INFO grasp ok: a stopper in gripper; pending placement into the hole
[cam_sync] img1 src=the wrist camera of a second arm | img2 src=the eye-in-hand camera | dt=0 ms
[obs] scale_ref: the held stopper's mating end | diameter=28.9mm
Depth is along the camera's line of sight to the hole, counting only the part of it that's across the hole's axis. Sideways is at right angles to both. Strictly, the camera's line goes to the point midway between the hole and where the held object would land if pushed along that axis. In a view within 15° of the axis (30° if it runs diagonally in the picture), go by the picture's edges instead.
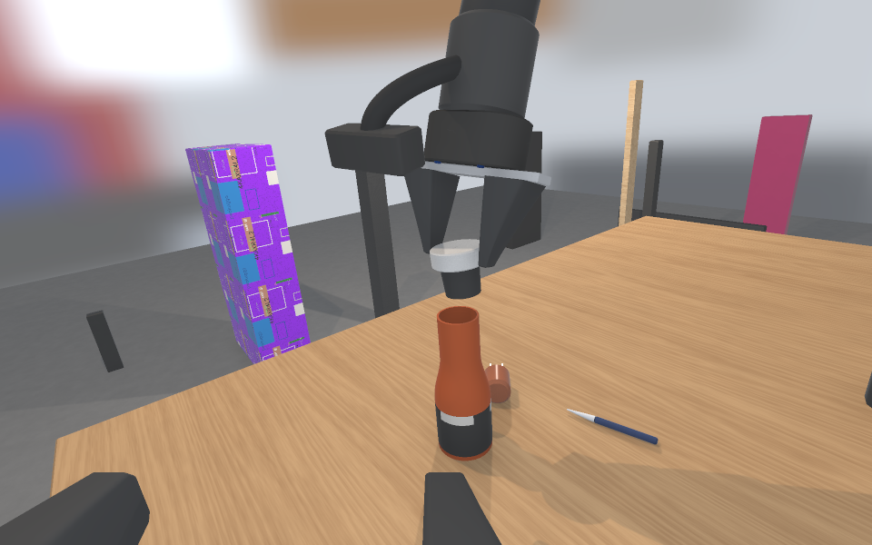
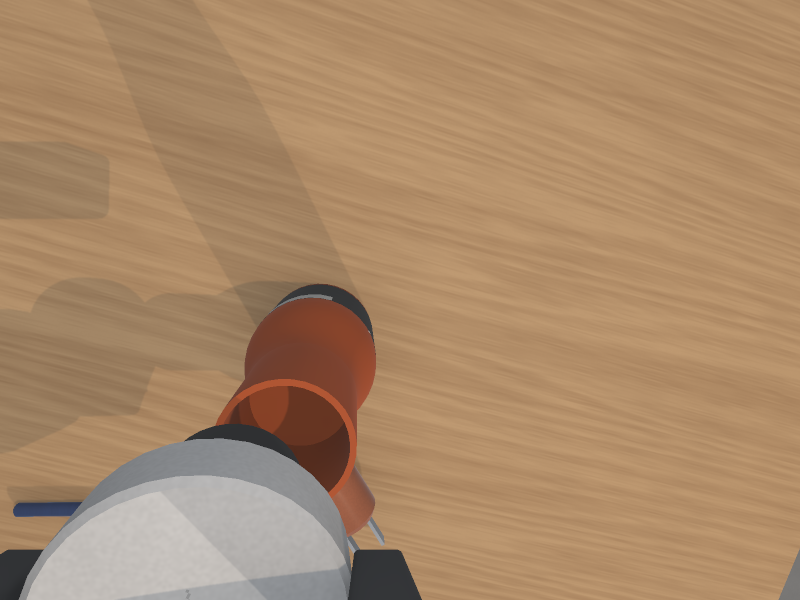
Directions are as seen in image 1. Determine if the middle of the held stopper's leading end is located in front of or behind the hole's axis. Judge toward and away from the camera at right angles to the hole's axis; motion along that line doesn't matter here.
in front

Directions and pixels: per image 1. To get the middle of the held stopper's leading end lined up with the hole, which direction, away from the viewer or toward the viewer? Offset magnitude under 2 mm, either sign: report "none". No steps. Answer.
away

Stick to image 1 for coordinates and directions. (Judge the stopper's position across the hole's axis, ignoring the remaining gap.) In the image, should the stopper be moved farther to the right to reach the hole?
No

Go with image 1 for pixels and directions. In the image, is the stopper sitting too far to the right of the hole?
Yes

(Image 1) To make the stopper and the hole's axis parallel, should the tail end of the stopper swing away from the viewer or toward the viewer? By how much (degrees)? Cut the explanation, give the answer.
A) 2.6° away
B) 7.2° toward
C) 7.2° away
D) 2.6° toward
D

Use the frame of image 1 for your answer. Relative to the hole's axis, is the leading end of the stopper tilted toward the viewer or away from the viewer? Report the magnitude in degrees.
toward, 2.6°

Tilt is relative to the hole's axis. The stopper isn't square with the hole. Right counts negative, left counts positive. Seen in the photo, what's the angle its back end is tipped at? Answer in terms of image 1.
4.6°
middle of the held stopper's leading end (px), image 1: (463,292)
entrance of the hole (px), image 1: (457,314)
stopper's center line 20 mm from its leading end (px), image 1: (459,267)
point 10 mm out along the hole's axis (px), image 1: (456,303)
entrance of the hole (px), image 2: (284,448)
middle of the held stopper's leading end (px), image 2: (232,491)
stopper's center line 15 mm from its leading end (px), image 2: (219,536)
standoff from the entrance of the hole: 20.6 mm
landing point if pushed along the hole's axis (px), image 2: (253,445)
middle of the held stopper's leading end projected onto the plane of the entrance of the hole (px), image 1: (464,317)

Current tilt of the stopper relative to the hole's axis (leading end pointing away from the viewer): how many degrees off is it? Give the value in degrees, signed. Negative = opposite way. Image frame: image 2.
+2.4

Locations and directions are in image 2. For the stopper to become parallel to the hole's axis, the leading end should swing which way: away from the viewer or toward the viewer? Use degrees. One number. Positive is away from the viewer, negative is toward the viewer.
-2.4
